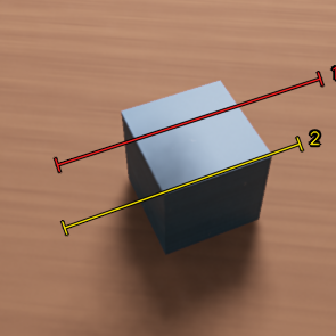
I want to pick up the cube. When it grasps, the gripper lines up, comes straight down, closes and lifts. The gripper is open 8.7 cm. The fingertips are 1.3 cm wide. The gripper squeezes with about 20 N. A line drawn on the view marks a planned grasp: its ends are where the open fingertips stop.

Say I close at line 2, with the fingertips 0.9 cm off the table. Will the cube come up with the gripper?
Yes.
